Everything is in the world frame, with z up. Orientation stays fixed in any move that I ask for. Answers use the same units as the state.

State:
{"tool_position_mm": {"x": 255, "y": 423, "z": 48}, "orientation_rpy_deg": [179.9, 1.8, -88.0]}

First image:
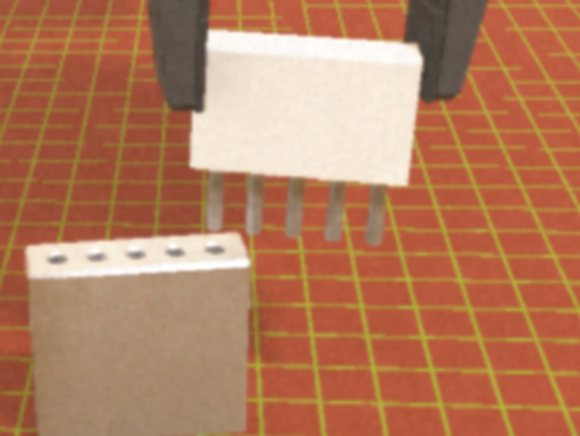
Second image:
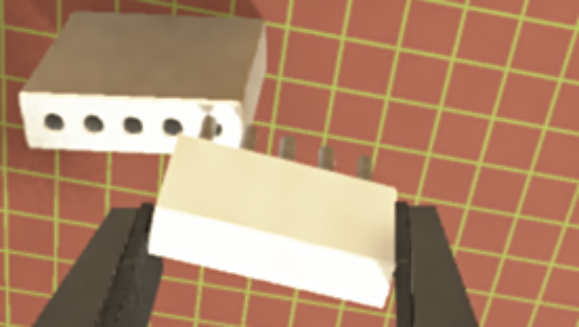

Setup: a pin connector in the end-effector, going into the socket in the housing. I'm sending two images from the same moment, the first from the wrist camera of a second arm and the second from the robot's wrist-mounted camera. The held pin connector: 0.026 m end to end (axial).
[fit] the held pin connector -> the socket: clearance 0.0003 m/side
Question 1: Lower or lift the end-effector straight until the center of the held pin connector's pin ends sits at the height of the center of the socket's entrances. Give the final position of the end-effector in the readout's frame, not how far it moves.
{"x": 255, "y": 423, "z": 46}
